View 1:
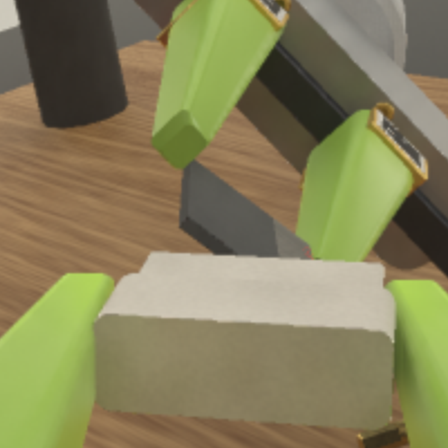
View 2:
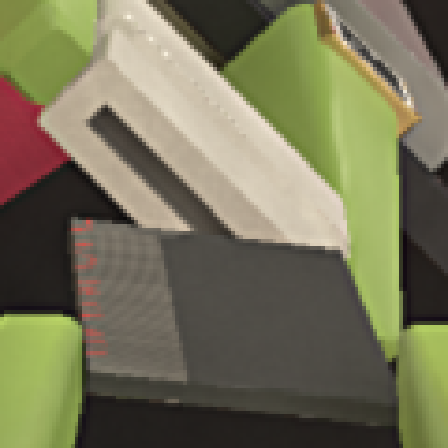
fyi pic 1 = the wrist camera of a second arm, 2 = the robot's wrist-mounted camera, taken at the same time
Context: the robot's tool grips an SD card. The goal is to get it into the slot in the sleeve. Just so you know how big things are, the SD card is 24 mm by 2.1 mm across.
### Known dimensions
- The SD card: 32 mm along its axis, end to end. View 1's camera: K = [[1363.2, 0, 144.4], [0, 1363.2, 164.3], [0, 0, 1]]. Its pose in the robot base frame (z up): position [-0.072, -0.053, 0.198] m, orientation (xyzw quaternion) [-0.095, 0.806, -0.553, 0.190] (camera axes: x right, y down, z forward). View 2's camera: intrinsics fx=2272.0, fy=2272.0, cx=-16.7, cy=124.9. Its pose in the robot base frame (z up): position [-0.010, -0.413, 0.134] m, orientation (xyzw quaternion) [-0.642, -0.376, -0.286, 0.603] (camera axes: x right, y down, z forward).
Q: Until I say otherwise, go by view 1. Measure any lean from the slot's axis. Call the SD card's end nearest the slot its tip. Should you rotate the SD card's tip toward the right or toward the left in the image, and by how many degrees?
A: Toward the left, 8°
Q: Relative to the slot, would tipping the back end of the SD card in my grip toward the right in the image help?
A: Yes
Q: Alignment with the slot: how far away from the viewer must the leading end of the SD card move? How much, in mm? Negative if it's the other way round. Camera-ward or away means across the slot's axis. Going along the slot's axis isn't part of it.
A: -0.6
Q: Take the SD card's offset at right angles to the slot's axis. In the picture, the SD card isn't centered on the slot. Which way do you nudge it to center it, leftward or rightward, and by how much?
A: Rightward, 2.1 mm
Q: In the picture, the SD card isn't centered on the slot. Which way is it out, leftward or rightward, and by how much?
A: Leftward, 2.1 mm
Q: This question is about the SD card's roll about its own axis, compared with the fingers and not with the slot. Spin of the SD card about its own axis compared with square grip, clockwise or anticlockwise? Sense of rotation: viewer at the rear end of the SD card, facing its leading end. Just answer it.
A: clockwise
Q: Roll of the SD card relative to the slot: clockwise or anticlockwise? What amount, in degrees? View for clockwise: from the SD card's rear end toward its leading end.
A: anticlockwise, 37°
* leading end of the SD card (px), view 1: (252, 273)
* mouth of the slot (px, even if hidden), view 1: (264, 289)
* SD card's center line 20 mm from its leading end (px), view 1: (248, 228)
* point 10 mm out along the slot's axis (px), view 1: (271, 266)
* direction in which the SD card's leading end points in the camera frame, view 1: [-0.05, 0.26, -0.96]
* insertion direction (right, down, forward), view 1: [-0.18, 0.24, -0.95]
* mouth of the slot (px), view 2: (189, 207)
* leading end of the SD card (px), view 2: (205, 244)
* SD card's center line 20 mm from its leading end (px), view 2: (228, 334)
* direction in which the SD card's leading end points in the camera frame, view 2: [0.00, -0.31, 0.95]
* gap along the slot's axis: 6.3 mm
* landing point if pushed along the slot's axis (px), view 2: (206, 224)
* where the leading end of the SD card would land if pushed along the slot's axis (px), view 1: (247, 288)
